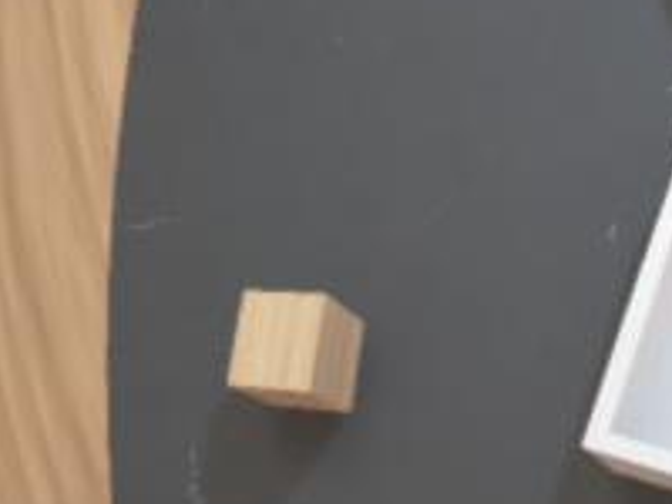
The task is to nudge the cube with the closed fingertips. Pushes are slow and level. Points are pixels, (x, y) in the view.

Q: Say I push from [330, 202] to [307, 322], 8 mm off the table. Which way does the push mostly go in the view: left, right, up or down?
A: down

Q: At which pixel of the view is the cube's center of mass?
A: [297, 352]

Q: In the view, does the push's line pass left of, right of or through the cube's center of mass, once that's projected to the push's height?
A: Through it

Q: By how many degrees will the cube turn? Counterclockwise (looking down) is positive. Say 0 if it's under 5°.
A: 0
